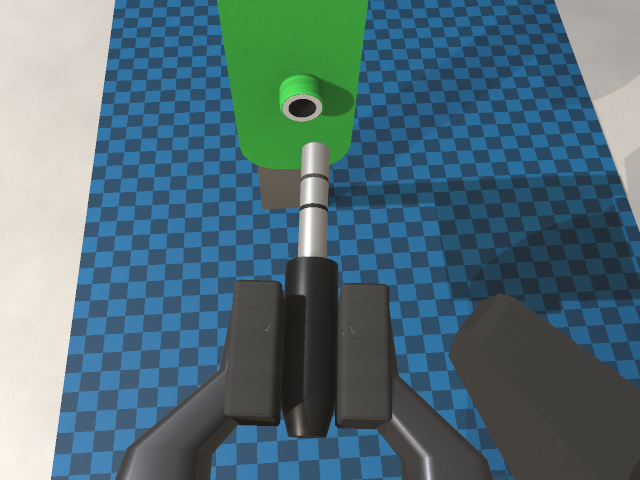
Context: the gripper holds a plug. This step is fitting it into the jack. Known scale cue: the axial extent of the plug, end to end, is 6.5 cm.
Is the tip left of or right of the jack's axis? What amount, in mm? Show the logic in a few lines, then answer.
Tip at (315, 146), jack at (302, 108)
Gap along the axis ≈ 10.2 mm
Pushed straight in, it lands at (313, 112)
Its miss has a component of 11.1 px right
Scale that way ≈ 4.12 px/mm
Offset = 11.1 / 4.12 = 2.7 mm
Final answer: Right, 2.7 mm

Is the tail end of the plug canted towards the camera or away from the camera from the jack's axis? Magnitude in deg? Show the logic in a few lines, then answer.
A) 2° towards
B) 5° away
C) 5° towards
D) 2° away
If it were straight, the plug would be seen about 53° from end-on
It's seen about 58° from end-on
Its tail end leans 58 - 53 = 5° away from the camera, so its tip points towards the camera
Final answer: B

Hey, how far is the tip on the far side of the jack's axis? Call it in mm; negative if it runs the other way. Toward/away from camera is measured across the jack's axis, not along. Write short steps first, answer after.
Tip at (315, 146), jack at (302, 108)
Gap along the axis ≈ 10.2 mm
Pushed straight in, it lands at (313, 112)
Its miss has a component of 4.9 px away from the camera
Scale that way ≈ 2.76 px/mm
Offset = 4.9 / 2.76 = 1.8 mm
Final answer: +1.8

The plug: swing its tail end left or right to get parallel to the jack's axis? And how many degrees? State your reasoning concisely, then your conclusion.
Tip at (315, 146)
50 mm back along its center line: (309, 357)
If it were straight, that would be at (326, 351)
The difference has a component of 17.7 px left
At about 5.0 px/mm, that's 17.7 / 5.0 = 3.5 mm
Its tail end leans asin(3.5 / 50) = 4° that way, so its tip points right
Final answer: Right, 4°

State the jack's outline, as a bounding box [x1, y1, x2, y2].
[288, 98, 316, 117]

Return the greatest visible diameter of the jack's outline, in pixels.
28 px

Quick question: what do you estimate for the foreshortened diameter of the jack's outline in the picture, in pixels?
19 px

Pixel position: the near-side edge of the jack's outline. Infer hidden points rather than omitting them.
(301, 98)

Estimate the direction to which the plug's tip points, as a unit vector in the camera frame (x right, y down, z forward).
[0.03, -0.93, 0.37]

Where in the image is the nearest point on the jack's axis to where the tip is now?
(303, 142)
